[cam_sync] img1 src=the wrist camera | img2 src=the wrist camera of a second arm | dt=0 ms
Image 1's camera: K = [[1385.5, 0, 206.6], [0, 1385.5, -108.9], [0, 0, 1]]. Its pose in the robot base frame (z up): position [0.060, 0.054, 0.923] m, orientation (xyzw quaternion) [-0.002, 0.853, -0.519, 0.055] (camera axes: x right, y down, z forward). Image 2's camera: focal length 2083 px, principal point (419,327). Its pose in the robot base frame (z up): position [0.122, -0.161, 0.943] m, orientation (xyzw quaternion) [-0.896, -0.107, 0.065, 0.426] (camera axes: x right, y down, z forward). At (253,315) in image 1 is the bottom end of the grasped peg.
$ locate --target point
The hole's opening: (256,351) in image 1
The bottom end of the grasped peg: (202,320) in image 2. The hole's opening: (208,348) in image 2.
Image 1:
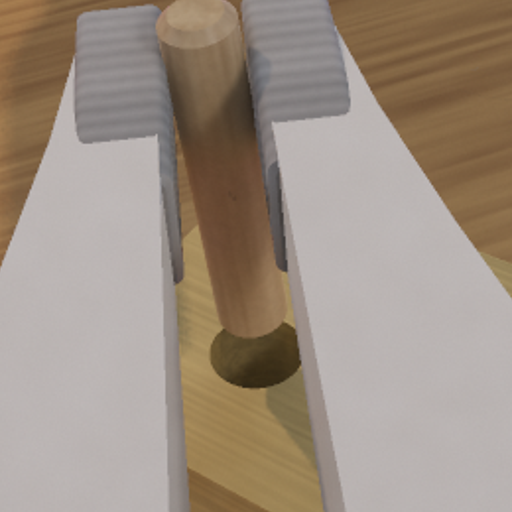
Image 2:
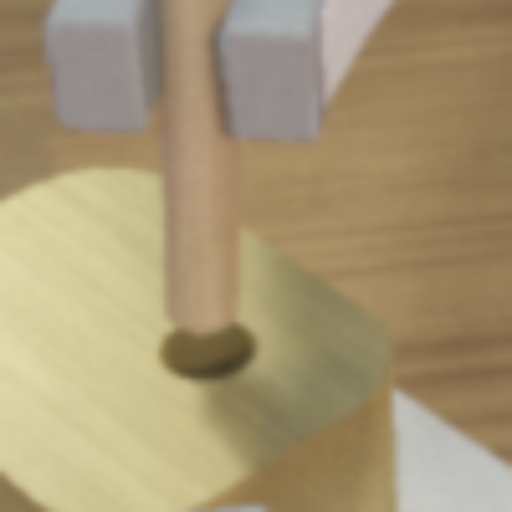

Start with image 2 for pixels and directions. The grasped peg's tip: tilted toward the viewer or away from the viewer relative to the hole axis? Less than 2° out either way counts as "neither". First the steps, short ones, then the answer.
Tip at (202,320)
20 mm back along its center line: (200,105)
If it were straight, that would be at (178,117)
The difference has a component of 11.0 px away from the viewer
At about 7.02 px/mm, that's 11.0 / 7.02 = 1.6 mm
Its top leans asin(1.6 / 20) = 5° that way, so its tip points toward the viewer
=> toward

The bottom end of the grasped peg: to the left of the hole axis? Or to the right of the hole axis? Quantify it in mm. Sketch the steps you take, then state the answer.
Tip at (202,320), hole at (208,348)
Gap along the axis ≈ 3.6 mm
Pushed straight in, it lands at (206,353)
Its miss has a component of 2.5 px to the left
Scale that way ≈ 11.94 px/mm
Offset = 2.5 / 11.94 = 0.2 mm
=> 0.2 mm left

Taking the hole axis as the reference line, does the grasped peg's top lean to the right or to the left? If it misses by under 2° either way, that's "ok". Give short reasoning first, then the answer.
Tip at (202,320)
20 mm back along its center line: (200,105)
If it were straight, that would be at (178,117)
The difference has a component of 22.8 px to the right
At about 13.0 px/mm, that's 22.8 / 13.0 = 1.8 mm
Its top leans asin(1.8 / 20) = 5° that way, so its tip points to the left
=> right

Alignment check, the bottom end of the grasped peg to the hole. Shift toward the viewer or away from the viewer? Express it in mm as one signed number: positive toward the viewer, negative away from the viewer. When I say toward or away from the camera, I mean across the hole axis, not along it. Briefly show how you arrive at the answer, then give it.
Image 2: tip at (202,320), hole at (208,348)
Image 1: tip at (253,315), hole at (256,351)
Let g be the gap along the axis, d the offset away from image 2's camera, and s the offset to the right in image 2
s ≈ -0.2 mm
In image 2 it looks 2.4 mm out along the axis: 0.78 g + 0.63 d = 2.4
In image 1 it looks 3.0 mm out along the axis: 0.7 g - 0.68 d - 0.21 s = 3.0
Solving: g = 3.6 mm, d = -0.6 mm
=> -0.6

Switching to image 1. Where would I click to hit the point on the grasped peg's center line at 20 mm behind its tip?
(221,148)

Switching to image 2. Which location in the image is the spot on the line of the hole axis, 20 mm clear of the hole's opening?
(185,151)

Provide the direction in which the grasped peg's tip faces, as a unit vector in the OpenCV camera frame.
[-0.05, 0.83, 0.55]

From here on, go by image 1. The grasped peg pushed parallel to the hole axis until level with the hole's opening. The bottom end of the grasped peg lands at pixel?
(256,346)
